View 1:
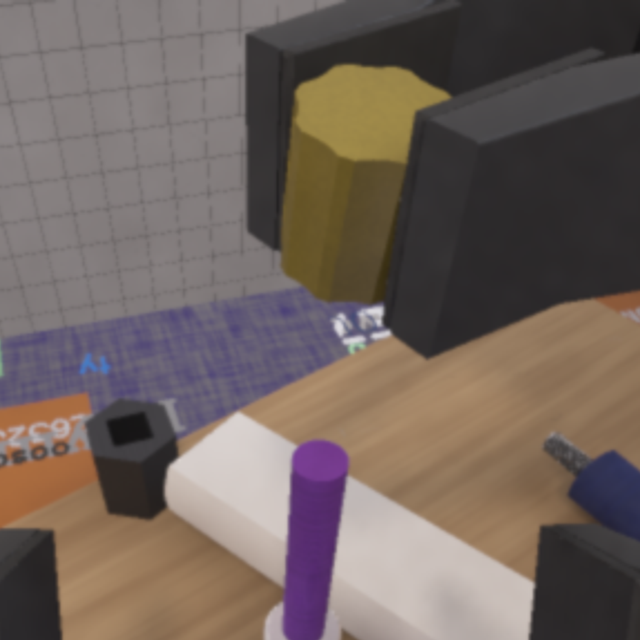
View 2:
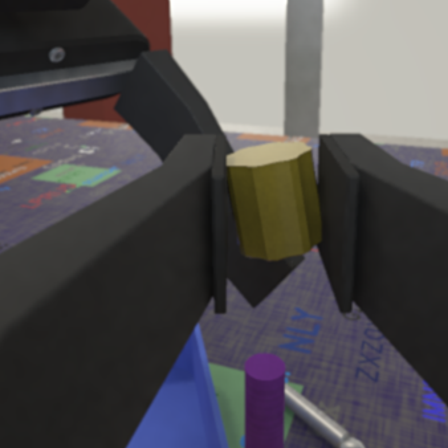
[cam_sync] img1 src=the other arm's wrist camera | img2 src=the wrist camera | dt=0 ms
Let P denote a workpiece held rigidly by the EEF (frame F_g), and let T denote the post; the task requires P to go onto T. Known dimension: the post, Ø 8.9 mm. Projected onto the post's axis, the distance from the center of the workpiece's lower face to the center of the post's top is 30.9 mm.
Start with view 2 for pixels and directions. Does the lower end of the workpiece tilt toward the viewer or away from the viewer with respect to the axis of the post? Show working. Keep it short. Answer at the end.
Lower end at (280, 241)
10 mm back along its center line: (272, 192)
If it were straight, that would be at (281, 193)
The difference has a component of 0.7 px away from the viewer
At about 1.82 px/mm, that's 0.7 / 1.82 = 0.4 mm
Its rear end leans asin(0.4 / 10) = 2° that way, so its lower end points toward the viewer
Final answer: toward

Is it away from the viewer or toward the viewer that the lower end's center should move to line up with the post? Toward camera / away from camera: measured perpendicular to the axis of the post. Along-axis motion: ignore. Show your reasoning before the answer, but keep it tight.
View 2: lower end at (280, 241), post at (264, 366)
View 1: lower end at (346, 257), post at (320, 460)
Let g be the gap along the axis, d the offset away from view 2's camera, and s the offset to the right in view 2
s ≈ 2.9 mm
In view 2 it looks 22.3 mm out along the axis: 0.79 g + 0.61 d - 0.01 s = 22.3
In view 1 it looks 24.7 mm out along the axis: 0.7 g - 0.45 d + 0.56 s = 24.7
Solving: g = 30.8 mm, d = -3.3 mm
Final answer: away

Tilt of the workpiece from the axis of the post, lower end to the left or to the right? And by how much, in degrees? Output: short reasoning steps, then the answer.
Lower end at (280, 241)
10 mm back along its center line: (272, 192)
If it were straight, that would be at (281, 193)
The difference has a component of 8.9 px to the left
At about 5.28 px/mm, that's 8.9 / 5.28 = 1.7 mm
Its rear end leans asin(1.7 / 10) = 10° that way, so its lower end points to the right
Final answer: 10° right

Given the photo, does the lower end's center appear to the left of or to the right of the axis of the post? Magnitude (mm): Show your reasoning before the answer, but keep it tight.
Lower end at (280, 241), post at (264, 366)
Gap along the axis ≈ 30.9 mm
Pushed straight on, it lands at (278, 377)
Its miss has a component of 13.7 px to the right
Scale that way ≈ 4.72 px/mm
Offset = 13.7 / 4.72 = 2.9 mm
Final answer: 2.9 mm right
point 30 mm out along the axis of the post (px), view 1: (338, 284)
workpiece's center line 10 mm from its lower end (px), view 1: (361, 183)
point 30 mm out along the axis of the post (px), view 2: (266, 238)
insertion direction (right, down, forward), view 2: [0.01, 0.97, 0.25]
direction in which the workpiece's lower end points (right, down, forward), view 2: [0.17, 0.96, 0.20]
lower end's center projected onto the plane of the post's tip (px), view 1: (326, 440)

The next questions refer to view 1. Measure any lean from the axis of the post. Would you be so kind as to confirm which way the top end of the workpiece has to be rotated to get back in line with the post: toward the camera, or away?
Away

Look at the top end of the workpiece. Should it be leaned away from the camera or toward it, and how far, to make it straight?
Away from the camera, 9 degrees

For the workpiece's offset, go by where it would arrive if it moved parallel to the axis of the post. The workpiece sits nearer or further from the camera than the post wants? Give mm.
Further, 4.3 mm.
